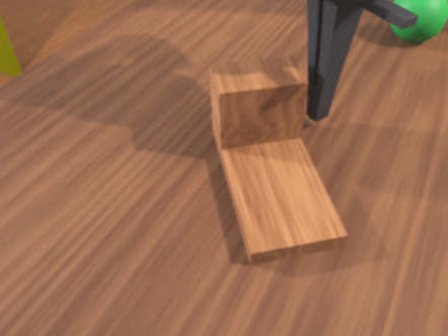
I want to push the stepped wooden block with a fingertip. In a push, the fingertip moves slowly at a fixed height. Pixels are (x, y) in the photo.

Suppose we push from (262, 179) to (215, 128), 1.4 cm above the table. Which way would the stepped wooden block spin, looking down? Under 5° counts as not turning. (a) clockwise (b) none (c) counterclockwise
a
